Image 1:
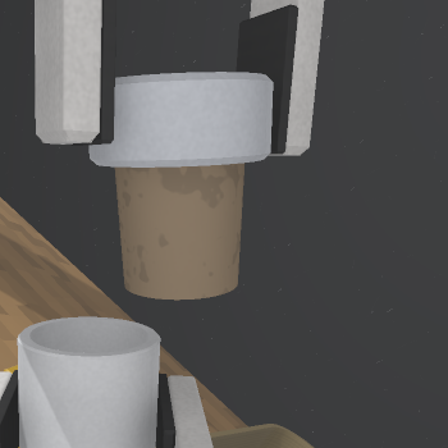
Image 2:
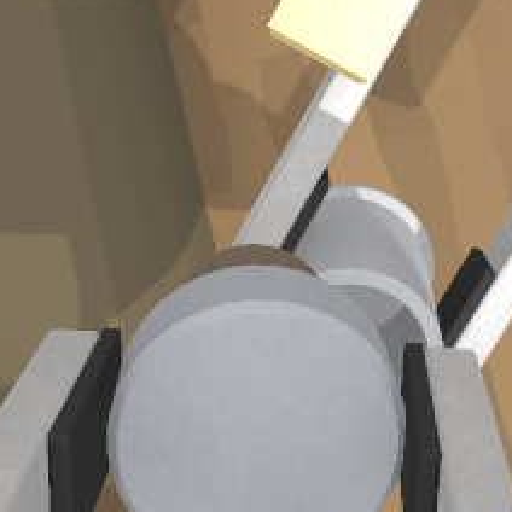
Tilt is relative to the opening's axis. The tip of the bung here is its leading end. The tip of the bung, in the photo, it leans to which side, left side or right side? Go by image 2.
left
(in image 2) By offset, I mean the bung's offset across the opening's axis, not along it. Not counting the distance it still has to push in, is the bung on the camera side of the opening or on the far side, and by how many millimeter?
On the camera side, 9 mm.
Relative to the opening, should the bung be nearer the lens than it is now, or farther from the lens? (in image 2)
Farther
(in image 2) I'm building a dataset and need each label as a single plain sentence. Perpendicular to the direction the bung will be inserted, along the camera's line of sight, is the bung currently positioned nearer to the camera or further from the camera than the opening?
It is positioned nearer to the camera.
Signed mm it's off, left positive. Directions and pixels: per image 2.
13 mm
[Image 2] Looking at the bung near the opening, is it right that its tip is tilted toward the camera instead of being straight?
No
